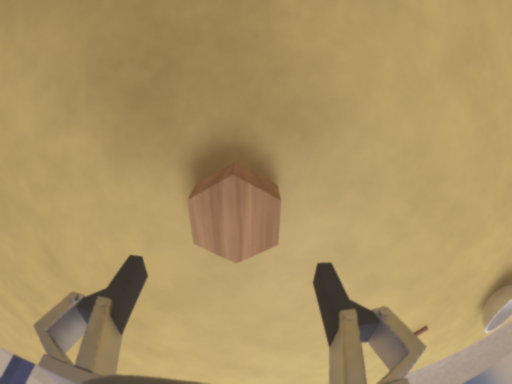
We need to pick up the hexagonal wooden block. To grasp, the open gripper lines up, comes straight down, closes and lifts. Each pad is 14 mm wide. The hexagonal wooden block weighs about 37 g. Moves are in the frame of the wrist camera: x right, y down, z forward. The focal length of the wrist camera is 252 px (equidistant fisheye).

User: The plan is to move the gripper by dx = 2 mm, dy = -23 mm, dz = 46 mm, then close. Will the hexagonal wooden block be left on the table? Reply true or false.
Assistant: false

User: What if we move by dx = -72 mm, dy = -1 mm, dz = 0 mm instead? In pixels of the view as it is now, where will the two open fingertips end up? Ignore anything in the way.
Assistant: (48, 251) and (169, 270)

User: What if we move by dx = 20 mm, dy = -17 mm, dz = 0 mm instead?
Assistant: (180, 235) and (354, 238)

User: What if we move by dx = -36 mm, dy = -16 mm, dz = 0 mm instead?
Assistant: (86, 231) and (239, 242)

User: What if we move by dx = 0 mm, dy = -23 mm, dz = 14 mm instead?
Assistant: (153, 218) and (310, 223)
